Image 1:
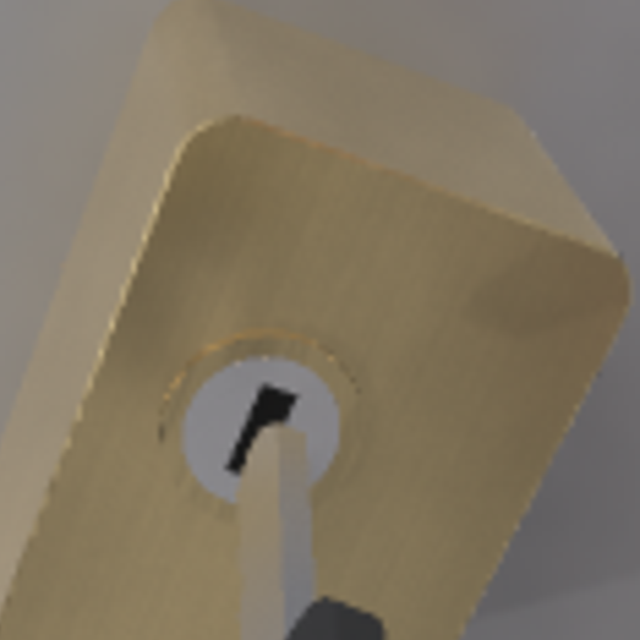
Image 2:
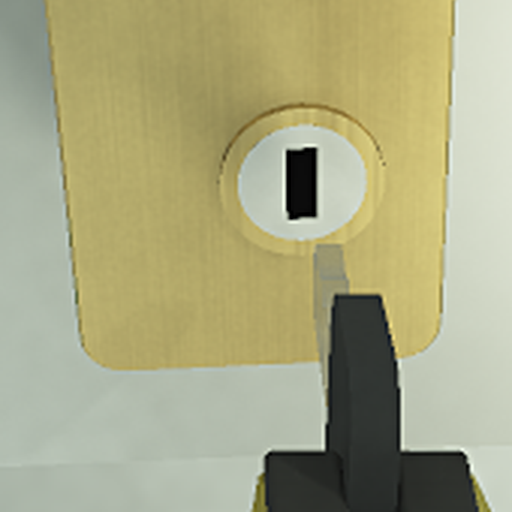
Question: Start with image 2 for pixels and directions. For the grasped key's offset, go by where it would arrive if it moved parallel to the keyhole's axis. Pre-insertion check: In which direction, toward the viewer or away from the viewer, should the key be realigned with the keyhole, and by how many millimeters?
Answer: Toward the viewer, 3.4 mm
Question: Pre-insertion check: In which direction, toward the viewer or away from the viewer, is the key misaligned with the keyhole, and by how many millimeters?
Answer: Away from the viewer, 3.4 mm
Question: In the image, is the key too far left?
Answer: No
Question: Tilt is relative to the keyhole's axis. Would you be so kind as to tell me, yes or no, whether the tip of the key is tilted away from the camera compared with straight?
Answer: Yes
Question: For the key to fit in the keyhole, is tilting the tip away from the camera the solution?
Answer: No
